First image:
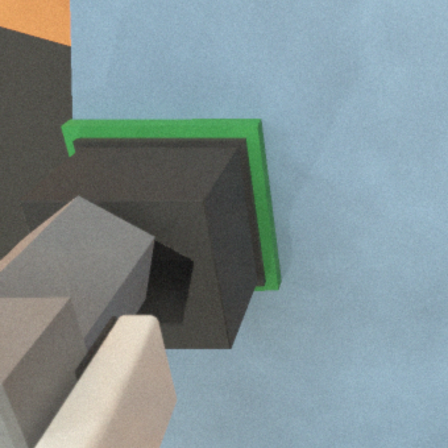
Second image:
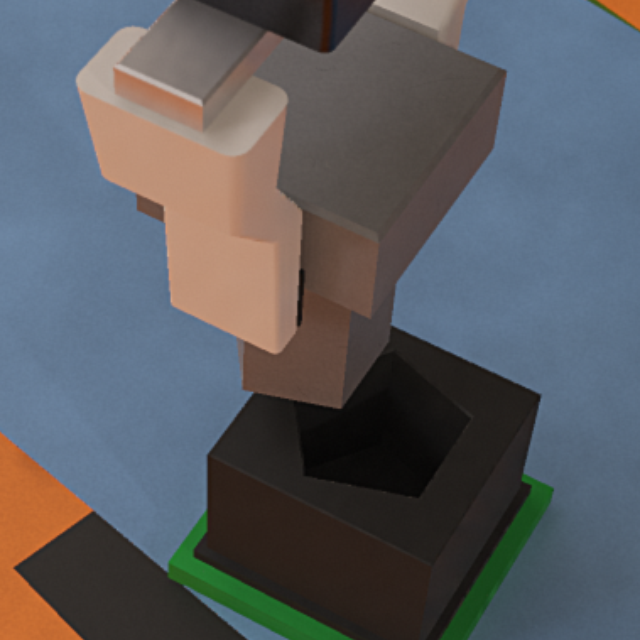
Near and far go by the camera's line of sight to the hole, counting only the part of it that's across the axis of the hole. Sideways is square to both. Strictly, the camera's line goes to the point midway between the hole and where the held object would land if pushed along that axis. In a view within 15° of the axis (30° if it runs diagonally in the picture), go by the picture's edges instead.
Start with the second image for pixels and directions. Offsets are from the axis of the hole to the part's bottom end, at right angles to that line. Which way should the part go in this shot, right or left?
It should go right.

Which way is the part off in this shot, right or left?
It's off to the left.

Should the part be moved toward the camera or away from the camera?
toward the camera

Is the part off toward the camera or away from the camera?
away from the camera
